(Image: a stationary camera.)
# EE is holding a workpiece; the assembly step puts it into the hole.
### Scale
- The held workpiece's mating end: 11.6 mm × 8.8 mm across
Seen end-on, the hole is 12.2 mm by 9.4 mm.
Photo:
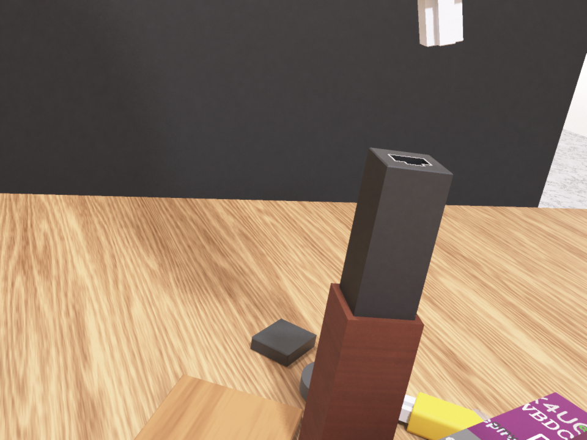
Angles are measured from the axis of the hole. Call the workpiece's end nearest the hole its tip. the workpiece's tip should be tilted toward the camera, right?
yes
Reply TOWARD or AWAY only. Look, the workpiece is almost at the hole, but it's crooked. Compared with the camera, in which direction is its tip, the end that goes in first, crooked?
AWAY
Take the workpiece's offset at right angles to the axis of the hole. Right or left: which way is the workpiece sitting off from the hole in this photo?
right
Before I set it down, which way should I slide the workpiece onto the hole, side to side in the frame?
Left
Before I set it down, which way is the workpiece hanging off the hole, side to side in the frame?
Right
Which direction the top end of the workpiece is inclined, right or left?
It is inclined to the left.
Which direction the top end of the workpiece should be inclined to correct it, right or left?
It should be inclined to the right.
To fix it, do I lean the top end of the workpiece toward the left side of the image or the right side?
Right side
